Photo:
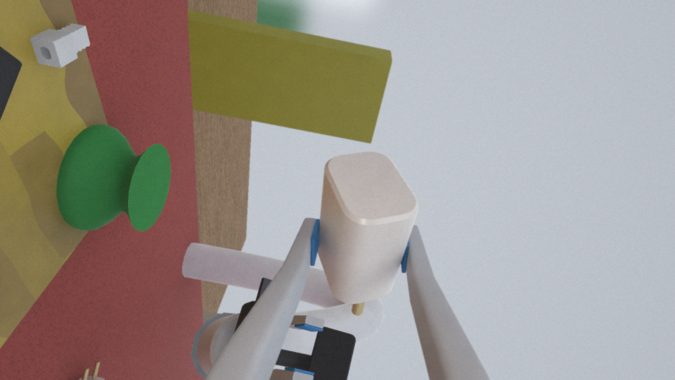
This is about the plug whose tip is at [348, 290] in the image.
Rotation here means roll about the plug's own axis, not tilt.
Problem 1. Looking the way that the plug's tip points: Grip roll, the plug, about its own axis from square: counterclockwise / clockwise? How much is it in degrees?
counterclockwise, 23°
